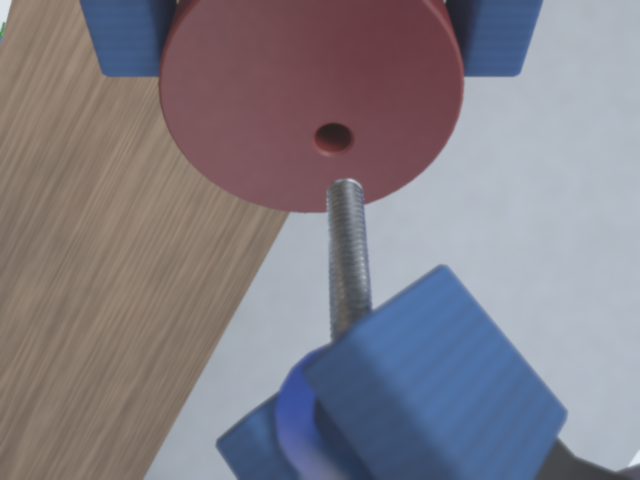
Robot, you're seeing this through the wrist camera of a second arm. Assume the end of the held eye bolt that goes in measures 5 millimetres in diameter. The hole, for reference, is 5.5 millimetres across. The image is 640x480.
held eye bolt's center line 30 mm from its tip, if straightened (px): (355,393)
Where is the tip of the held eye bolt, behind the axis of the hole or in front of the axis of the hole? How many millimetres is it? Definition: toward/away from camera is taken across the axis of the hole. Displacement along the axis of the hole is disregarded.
behind, 0.6 mm
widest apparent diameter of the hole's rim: 37 px
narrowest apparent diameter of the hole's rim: 29 px
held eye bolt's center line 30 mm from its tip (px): (355,393)
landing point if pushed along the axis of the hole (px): (341,142)
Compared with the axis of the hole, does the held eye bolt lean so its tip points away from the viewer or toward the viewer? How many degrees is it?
0°
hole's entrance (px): (333,140)
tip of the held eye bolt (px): (344,190)
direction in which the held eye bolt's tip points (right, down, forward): [0.00, -0.76, 0.66]
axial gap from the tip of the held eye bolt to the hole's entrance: 10.2 mm
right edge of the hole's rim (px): (351,139)
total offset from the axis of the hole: 1.4 mm
